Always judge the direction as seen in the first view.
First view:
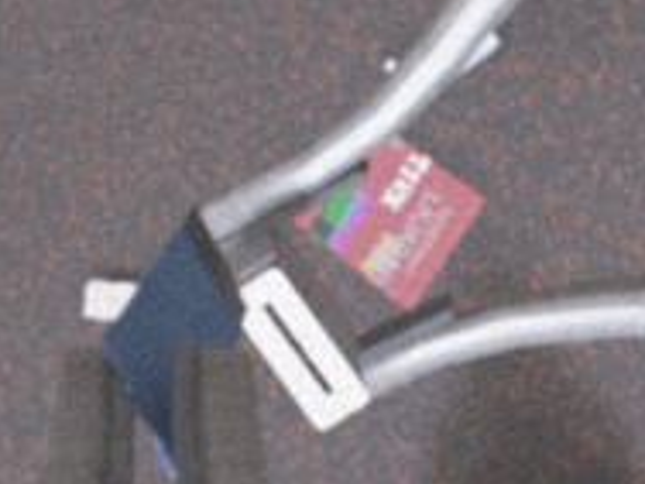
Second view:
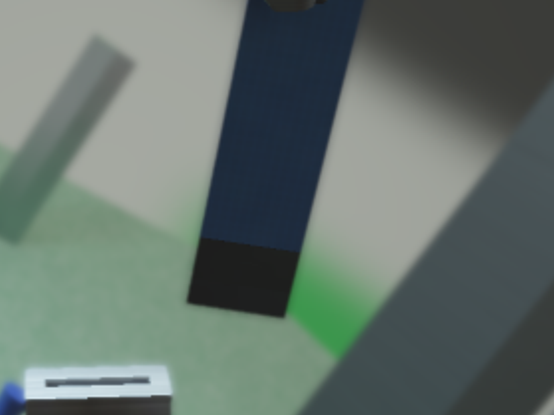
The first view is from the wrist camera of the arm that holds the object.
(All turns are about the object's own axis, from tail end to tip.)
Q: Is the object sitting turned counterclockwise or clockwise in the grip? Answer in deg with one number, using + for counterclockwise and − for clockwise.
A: 29
